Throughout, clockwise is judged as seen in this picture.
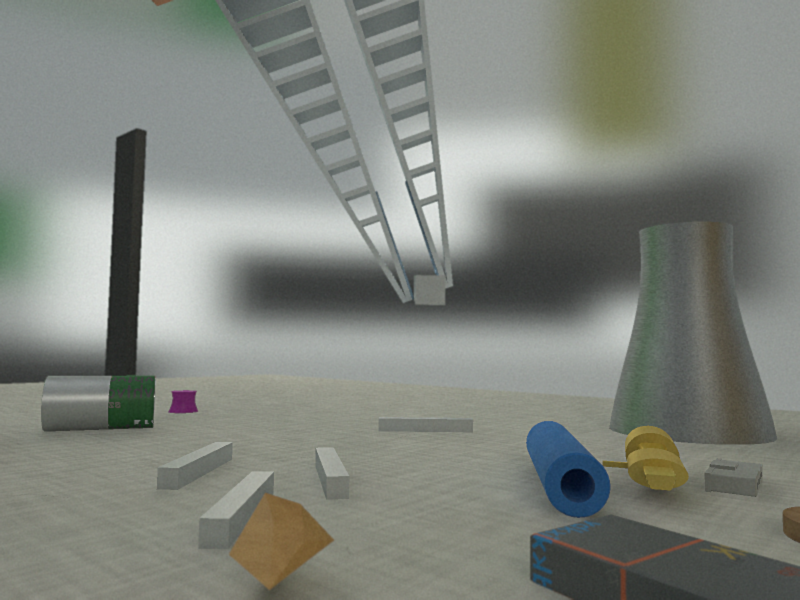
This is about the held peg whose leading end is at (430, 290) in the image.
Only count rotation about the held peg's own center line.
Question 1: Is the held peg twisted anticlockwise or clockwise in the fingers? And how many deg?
20 degrees clockwise
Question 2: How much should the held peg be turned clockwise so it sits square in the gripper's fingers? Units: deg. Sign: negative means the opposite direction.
-20
